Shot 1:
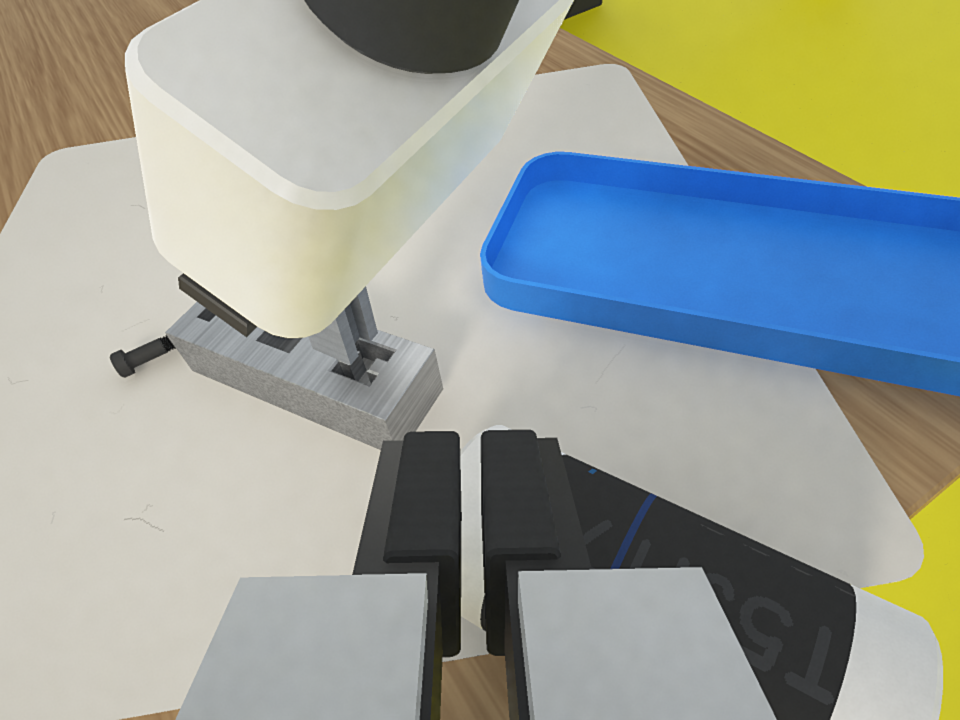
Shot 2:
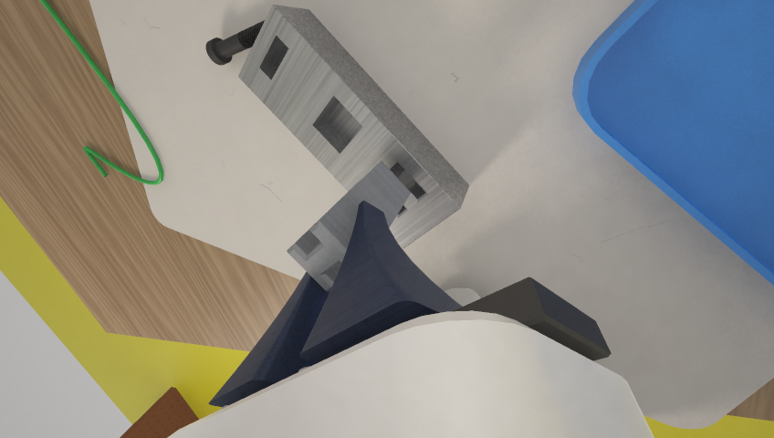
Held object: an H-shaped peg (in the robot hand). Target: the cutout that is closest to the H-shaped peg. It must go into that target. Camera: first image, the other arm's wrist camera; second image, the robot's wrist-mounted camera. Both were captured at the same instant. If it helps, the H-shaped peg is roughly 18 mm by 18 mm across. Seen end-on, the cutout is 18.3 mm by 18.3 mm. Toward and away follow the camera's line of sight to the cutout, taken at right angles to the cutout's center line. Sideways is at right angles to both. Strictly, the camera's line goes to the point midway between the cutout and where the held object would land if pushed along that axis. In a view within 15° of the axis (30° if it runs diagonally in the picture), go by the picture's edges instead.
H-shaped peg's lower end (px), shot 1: (346, 342)
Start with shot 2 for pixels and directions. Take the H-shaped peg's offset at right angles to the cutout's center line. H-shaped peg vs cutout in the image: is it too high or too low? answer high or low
high
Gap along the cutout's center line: 8.0 mm
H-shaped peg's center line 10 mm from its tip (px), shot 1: (340, 325)
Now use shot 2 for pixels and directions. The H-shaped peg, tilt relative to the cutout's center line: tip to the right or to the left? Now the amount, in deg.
Left, 2°
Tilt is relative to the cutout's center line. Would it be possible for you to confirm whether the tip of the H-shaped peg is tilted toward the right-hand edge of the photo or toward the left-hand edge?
It is tilted toward the left-hand edge.
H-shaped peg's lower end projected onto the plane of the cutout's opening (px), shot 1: (351, 355)
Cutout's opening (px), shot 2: (397, 190)
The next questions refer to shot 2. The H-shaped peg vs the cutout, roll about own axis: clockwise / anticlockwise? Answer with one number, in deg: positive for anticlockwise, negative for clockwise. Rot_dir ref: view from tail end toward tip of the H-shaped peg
-2
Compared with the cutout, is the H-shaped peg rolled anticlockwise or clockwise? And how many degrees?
Clockwise, 2°
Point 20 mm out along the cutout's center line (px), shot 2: (381, 209)
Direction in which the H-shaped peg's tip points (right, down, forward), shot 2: [0.33, -0.46, 0.82]
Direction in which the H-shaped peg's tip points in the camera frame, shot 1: [0.05, 0.64, 0.77]
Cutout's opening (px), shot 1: (362, 360)
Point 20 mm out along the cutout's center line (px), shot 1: (350, 326)
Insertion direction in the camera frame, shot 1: [0.09, 0.63, 0.77]
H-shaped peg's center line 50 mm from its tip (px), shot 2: (328, 252)
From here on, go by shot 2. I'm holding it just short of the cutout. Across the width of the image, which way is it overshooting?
To the left.
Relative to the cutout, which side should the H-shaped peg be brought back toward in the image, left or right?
Right
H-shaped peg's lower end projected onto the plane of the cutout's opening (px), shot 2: (389, 181)
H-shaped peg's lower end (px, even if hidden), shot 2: (382, 188)
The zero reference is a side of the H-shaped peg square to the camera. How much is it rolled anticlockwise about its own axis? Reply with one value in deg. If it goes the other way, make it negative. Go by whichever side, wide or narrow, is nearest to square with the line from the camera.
-8
